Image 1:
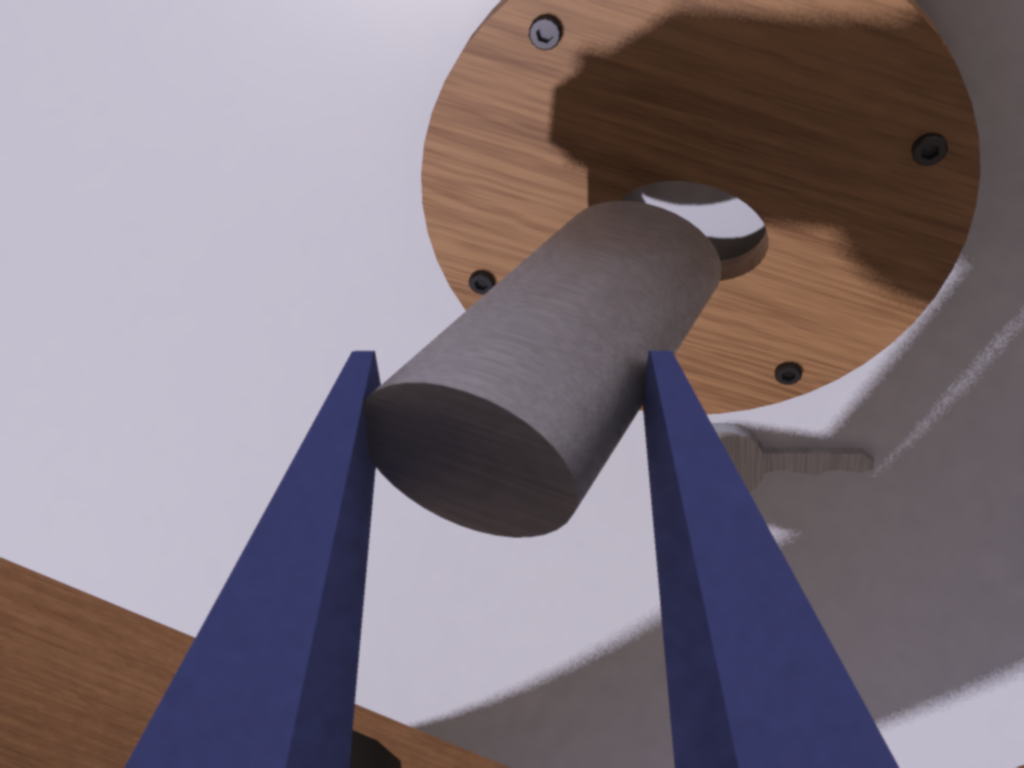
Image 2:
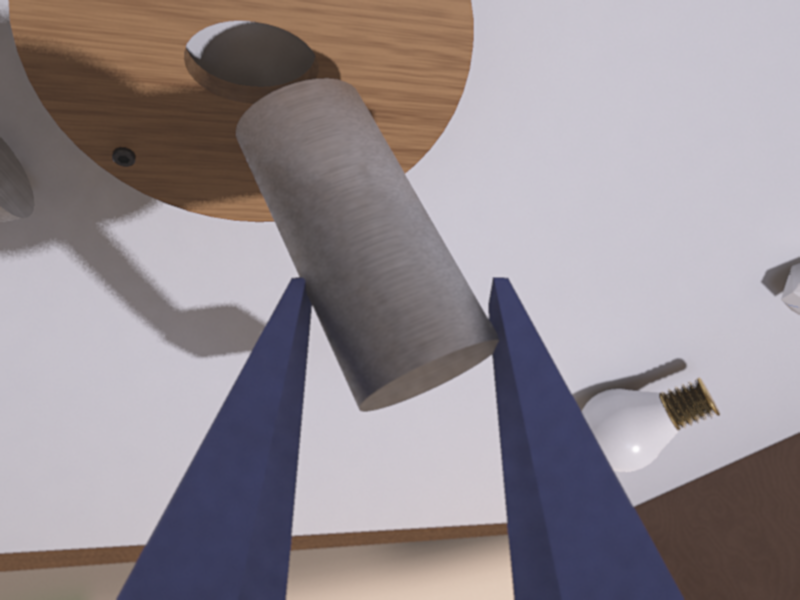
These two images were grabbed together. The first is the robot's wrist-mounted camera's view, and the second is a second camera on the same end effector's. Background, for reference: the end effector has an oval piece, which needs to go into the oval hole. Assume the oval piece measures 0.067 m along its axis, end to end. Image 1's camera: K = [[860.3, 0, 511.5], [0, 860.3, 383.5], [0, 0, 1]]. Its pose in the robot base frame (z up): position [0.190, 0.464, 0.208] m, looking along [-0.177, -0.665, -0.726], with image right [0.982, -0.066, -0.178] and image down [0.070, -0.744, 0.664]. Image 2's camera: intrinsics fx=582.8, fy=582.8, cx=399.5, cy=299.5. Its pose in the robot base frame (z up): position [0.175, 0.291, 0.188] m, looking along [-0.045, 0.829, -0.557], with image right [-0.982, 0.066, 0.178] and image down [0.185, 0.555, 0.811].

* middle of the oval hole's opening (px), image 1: (689, 233)
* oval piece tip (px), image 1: (639, 257)
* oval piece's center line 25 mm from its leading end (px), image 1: (589, 315)
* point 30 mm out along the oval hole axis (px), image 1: (684, 328)
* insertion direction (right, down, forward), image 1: [0.18, -0.66, 0.73]
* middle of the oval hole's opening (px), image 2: (253, 65)
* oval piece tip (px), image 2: (299, 117)
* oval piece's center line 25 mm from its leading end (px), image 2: (342, 201)
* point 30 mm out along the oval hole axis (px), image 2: (258, 150)
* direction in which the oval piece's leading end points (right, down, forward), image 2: [-0.43, -0.83, 0.36]
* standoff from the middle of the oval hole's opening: 15.9 mm
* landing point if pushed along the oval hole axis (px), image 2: (294, 75)
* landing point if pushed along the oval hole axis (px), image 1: (645, 211)
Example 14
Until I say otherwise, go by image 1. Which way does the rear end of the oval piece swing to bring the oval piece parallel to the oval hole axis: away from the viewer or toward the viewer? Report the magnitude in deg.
11 degrees away
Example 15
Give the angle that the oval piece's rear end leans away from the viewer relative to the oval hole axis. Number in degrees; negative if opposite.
-11
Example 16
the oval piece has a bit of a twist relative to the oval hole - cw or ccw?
ccw
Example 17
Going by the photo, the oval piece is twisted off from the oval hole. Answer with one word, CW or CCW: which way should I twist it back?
CW
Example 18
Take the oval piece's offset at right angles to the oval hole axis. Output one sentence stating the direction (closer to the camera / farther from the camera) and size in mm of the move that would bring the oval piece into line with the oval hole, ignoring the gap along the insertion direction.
Move it 4.3 mm farther from the camera.
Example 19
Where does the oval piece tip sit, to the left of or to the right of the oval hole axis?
left
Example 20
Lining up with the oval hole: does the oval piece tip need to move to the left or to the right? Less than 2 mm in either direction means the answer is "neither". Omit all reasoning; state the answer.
right
